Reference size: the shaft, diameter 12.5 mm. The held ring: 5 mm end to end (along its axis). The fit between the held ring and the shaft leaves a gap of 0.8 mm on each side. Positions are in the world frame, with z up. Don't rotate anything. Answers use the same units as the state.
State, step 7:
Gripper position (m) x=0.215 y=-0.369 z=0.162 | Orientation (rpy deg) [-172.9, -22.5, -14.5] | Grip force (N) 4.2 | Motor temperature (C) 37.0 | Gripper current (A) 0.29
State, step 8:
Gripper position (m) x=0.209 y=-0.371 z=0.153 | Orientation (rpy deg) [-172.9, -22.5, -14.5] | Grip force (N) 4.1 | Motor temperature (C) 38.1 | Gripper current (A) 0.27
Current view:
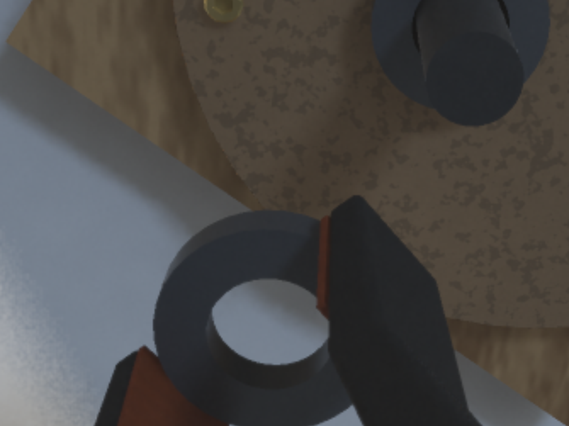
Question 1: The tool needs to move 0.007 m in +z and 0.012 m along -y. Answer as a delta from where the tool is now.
x=0.000 y=-0.012 z=0.007
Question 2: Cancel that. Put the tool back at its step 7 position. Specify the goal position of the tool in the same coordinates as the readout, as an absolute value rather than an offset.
x=0.215 y=-0.369 z=0.162
